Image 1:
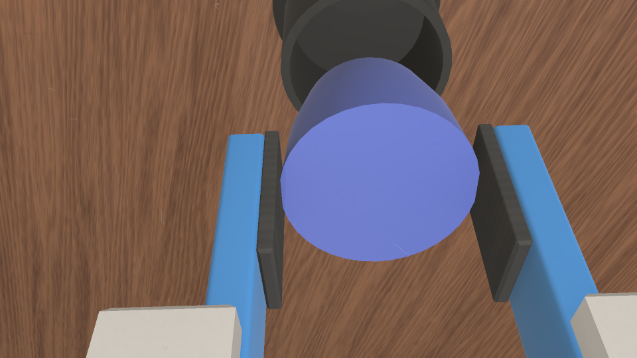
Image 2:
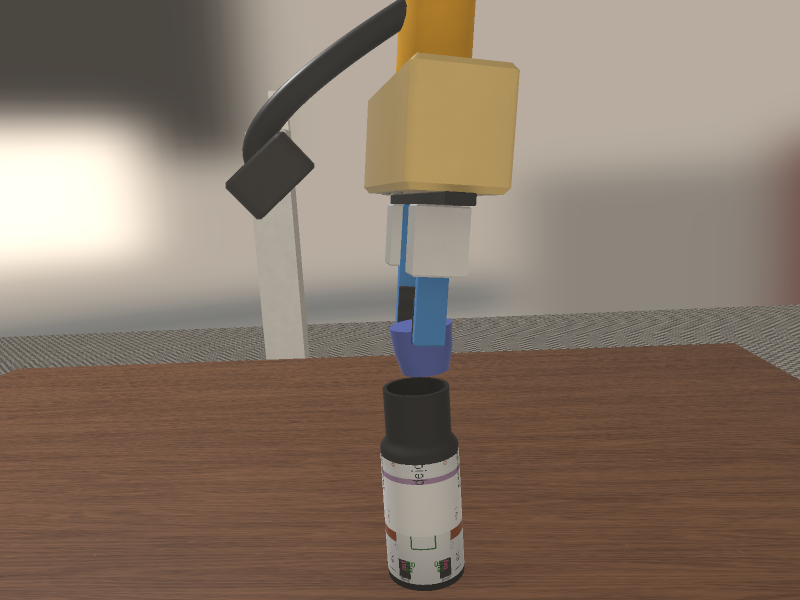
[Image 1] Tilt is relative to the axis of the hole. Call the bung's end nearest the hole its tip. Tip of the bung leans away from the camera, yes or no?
Yes
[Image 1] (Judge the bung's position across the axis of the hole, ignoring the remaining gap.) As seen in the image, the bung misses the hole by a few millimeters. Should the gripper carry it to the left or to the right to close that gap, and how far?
To the right, 1.3 mm
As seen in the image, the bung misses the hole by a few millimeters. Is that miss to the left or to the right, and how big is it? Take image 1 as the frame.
To the left, 1.3 mm
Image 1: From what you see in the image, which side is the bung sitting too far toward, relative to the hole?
The left
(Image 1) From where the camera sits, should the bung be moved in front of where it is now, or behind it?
in front
